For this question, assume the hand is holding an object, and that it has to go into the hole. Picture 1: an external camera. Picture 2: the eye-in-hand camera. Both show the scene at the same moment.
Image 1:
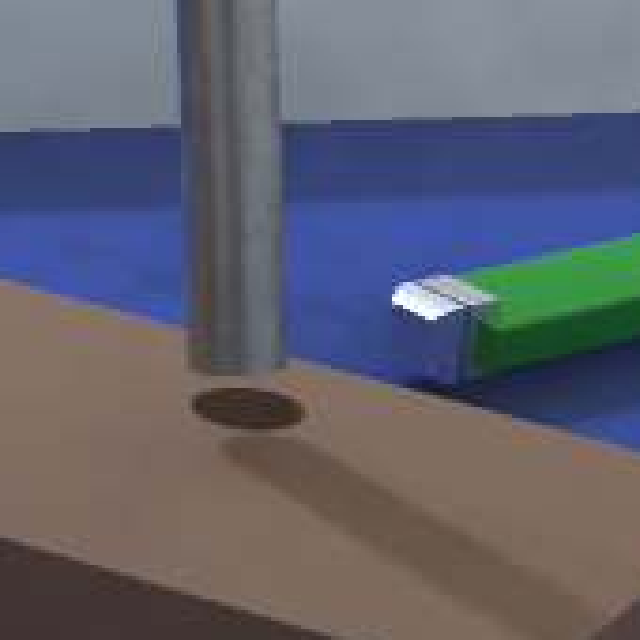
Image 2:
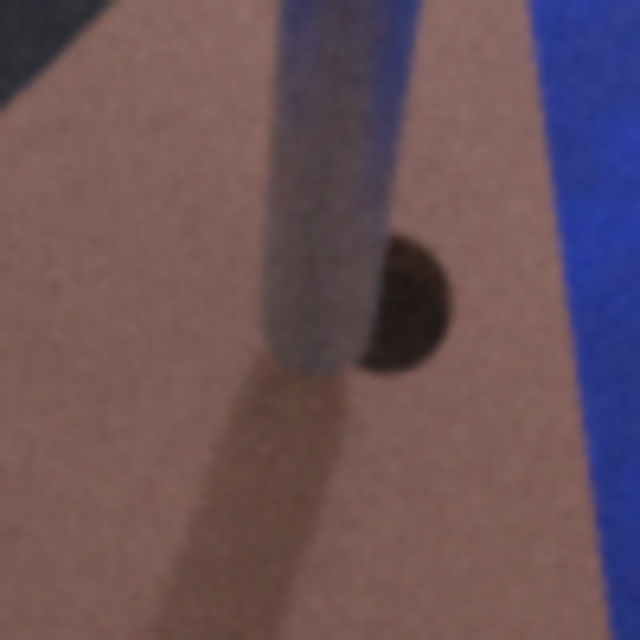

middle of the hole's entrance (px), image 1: (248, 408)
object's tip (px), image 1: (237, 365)
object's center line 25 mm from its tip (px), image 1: (228, 52)
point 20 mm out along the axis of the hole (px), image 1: (269, 173)
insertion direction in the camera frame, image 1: [-0.08, 0.96, 0.27]
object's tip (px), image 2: (317, 316)
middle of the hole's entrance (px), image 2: (387, 303)
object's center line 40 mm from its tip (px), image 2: (343, 59)
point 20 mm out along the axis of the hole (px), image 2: (388, 246)
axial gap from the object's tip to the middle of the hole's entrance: 6 mm
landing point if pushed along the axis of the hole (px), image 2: (318, 330)
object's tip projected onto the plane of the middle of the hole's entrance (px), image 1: (232, 430)
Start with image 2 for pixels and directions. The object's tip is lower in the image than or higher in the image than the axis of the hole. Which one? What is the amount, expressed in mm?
lower, 2 mm
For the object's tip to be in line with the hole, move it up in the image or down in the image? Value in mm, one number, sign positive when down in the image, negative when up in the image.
-2
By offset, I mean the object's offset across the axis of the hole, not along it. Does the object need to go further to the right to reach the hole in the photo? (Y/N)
Y
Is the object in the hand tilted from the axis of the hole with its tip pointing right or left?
left
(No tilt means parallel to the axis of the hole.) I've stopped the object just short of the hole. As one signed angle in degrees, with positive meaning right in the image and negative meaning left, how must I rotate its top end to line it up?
-3°
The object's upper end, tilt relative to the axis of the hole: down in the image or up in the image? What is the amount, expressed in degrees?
up, 10°
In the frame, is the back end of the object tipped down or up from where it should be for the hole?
up
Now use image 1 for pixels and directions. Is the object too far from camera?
No
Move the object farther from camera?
Yes
